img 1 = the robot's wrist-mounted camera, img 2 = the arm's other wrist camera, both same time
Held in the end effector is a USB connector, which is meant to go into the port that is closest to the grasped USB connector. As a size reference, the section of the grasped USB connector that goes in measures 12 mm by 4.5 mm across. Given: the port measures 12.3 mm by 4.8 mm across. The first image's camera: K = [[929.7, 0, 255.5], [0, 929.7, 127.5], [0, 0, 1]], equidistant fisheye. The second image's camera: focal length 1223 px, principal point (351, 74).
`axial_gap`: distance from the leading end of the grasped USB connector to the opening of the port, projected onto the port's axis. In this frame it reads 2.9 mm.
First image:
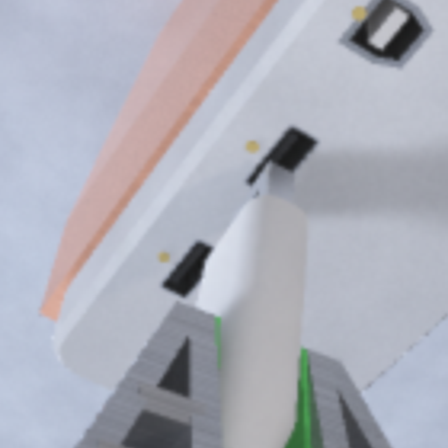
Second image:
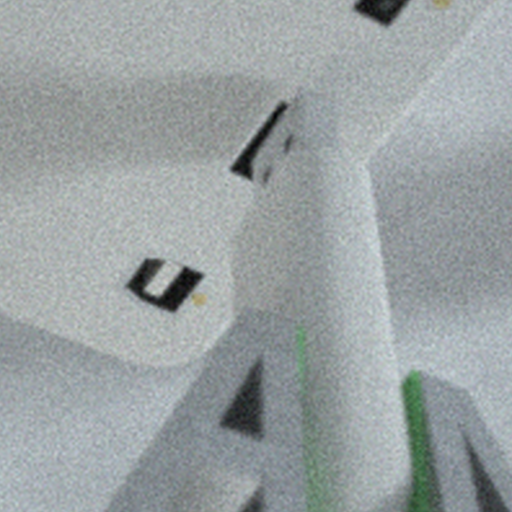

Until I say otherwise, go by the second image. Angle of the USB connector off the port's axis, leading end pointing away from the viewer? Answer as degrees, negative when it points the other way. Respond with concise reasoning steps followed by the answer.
If it were straight, the USB connector would be seen about 39° from end-on
It's seen about 41° from end-on
Its rear end leans 41 - 39 = 2° away from the viewer, so its leading end points toward the viewer
Answer: -2
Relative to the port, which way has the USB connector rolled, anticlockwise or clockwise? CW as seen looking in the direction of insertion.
anticlockwise
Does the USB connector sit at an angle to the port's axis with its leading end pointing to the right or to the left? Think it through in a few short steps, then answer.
Leading end at (293, 131)
30 mm back along its center line: (309, 345)
If it were straight, that would be at (291, 337)
The difference has a component of 18.2 px to the right
At about 10.86 px/mm, that's 18.2 / 10.86 = 1.7 mm
Its rear end leans asin(1.7 / 30) = 3° that way, so its leading end points to the left
Answer: left
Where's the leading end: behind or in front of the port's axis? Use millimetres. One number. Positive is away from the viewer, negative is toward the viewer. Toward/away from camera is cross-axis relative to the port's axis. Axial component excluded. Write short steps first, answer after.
The second image: leading end at (293, 131), port at (271, 144)
The first image: leading end at (263, 195), port at (281, 162)
Let g be the gap along the axis, d the offset away from the second image's camera, and s the offset to the right in the second image
s ≈ 2.5 mm
In the second image it looks -1.5 mm out along the axis: 0.64 g + 0.77 d - 0.01 s = -1.5
In the first image it looks 5.1 mm out along the axis: 0.58 g - 0.81 d - 0.04 s = 5.1
Solving: g = 2.9 mm, d = -4.3 mm
Answer: -4.3
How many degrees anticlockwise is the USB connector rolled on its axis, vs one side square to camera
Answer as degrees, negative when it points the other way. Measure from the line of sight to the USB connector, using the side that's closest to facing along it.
-30
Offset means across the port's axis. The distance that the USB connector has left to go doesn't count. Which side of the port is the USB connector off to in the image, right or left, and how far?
Right, 2.5 mm
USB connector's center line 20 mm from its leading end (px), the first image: (251, 282)
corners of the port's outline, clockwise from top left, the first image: (291, 126), (318, 141), (272, 196), (245, 181)
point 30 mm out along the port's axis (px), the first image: (279, 302)
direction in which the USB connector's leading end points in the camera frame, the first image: [0.09, -0.52, 0.85]
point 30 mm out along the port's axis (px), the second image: (265, 344)
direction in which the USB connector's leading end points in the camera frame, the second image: [-0.09, -0.62, 0.78]
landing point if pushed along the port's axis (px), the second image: (293, 115)
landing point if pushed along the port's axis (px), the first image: (263, 183)
